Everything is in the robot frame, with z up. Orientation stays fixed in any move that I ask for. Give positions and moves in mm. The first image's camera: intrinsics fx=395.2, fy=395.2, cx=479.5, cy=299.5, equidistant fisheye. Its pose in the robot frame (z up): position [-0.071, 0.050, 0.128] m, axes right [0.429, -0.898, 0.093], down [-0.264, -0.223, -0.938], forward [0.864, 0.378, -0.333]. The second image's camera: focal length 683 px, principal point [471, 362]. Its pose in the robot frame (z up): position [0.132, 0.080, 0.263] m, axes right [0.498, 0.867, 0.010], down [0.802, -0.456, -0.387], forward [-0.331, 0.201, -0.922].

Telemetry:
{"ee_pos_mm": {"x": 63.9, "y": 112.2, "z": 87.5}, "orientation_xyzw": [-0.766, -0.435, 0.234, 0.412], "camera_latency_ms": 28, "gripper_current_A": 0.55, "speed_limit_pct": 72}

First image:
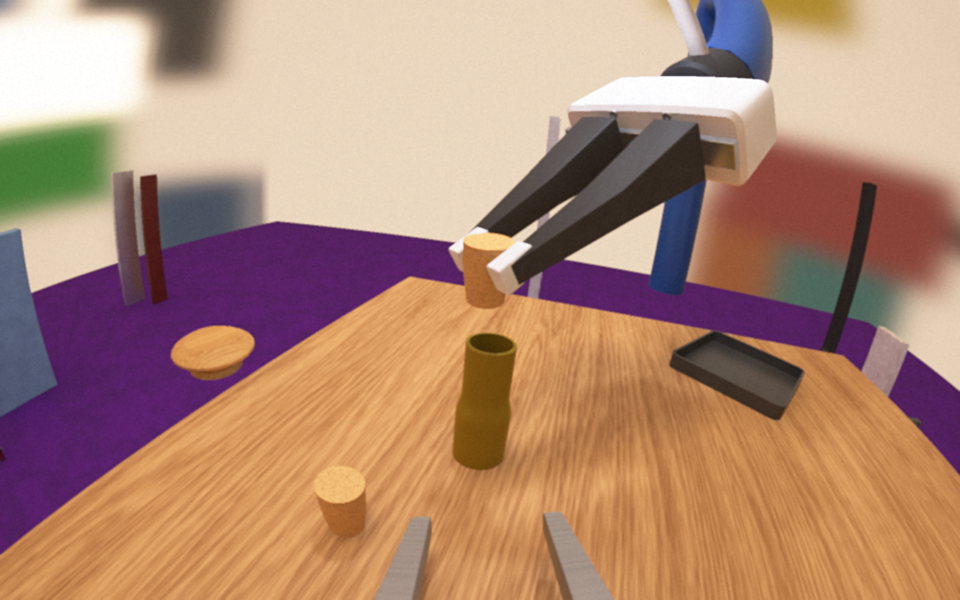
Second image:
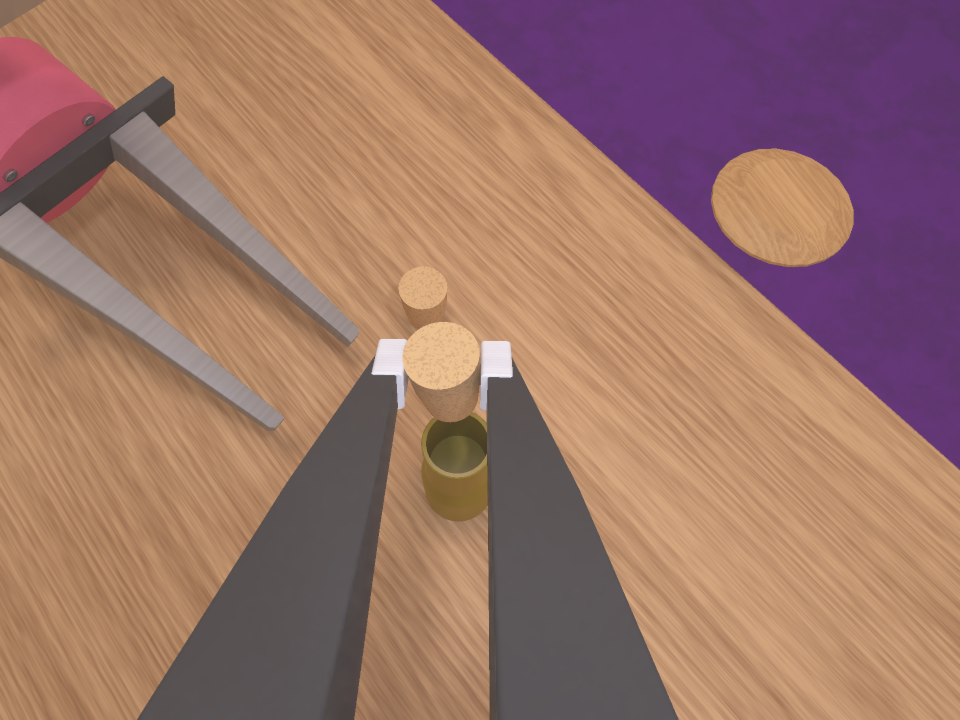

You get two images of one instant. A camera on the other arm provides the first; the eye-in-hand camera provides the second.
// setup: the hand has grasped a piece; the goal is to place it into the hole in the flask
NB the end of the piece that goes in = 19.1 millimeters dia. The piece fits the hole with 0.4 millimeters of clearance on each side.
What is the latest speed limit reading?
72%

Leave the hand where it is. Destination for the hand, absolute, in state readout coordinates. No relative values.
{"x": 63.9, "y": 112.2, "z": 87.5}

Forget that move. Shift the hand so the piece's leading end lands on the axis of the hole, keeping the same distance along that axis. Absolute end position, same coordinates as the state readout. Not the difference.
{"x": 71.1, "y": 110.0, "z": 87.5}
